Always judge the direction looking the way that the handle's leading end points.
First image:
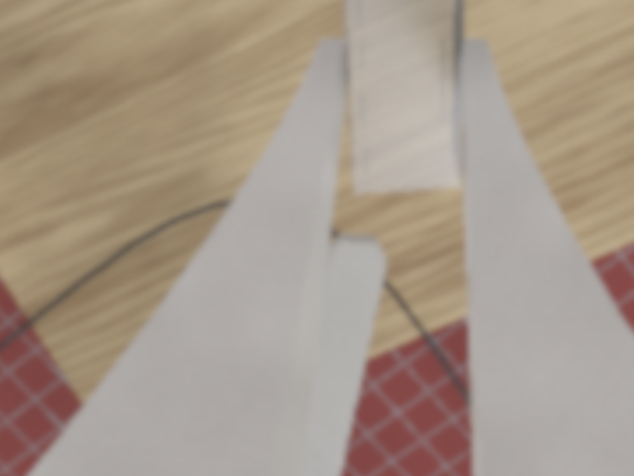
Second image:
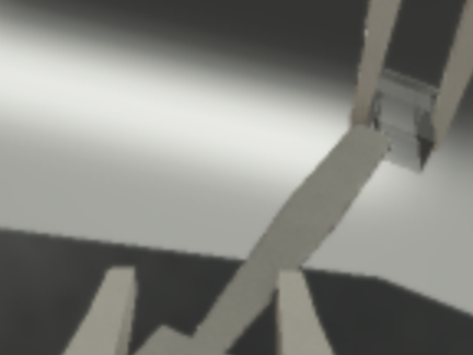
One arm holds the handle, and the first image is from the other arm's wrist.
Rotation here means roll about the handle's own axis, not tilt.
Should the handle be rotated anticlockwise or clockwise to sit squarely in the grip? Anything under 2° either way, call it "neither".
Anticlockwise
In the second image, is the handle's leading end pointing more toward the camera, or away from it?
Away
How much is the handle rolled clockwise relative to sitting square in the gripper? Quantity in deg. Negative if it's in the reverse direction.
18
